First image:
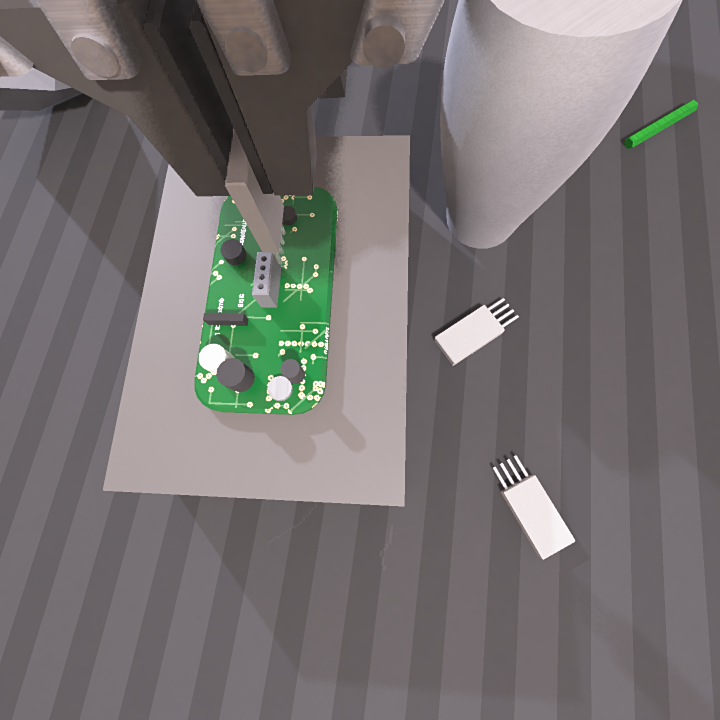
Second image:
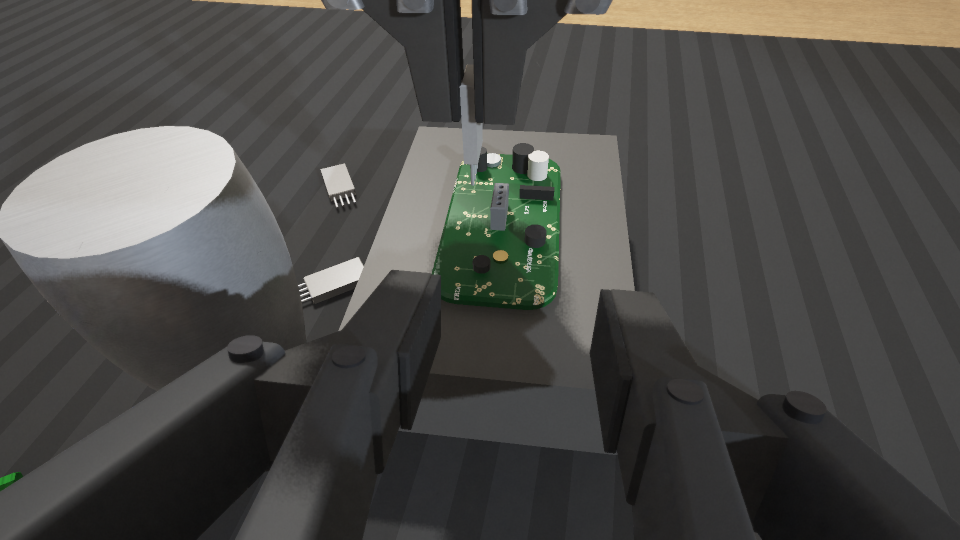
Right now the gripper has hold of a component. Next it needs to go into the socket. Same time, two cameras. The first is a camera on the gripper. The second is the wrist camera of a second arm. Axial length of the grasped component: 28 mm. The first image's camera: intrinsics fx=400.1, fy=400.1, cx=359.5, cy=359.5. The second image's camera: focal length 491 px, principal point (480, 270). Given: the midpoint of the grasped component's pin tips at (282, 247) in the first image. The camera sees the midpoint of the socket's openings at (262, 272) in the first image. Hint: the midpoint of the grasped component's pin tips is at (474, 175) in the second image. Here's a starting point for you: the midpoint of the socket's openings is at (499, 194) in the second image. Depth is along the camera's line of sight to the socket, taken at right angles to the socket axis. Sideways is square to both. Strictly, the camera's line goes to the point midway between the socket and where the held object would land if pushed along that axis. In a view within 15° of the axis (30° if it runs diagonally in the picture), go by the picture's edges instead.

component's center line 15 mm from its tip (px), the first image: (263, 206)
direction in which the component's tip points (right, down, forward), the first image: [0.06, 0.26, 0.96]
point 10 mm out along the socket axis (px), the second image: (500, 165)
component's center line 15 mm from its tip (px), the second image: (472, 126)
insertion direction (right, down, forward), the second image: [0.02, 0.68, 0.73]
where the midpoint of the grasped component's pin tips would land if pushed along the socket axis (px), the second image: (475, 198)
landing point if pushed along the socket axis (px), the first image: (290, 264)
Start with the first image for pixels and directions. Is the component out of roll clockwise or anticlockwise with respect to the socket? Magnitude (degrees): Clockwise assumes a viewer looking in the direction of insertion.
0°
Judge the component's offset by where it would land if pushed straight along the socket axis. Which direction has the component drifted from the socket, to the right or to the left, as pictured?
It has drifted to the right.
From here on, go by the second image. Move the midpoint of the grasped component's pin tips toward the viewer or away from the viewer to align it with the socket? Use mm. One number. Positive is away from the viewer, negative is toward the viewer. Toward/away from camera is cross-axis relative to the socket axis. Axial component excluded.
1.5
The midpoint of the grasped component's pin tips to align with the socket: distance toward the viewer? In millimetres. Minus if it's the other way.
-1.5
